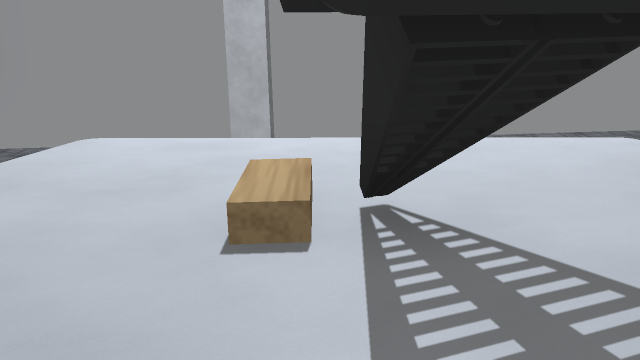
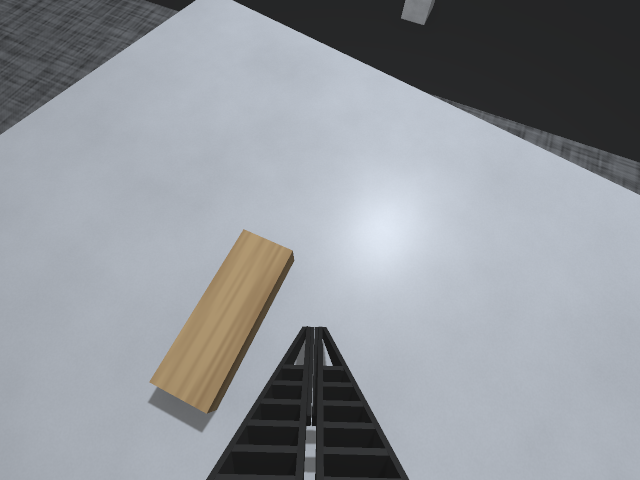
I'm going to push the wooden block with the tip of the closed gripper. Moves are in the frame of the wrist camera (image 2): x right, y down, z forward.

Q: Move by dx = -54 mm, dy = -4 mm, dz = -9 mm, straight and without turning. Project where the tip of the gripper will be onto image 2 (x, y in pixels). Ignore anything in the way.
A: [172, 328]

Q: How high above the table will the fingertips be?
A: 14 mm

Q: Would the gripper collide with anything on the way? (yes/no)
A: yes

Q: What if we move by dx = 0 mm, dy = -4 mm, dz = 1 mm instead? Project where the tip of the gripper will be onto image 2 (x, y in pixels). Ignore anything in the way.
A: [314, 320]

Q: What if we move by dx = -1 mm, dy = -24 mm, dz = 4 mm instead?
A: [313, 272]
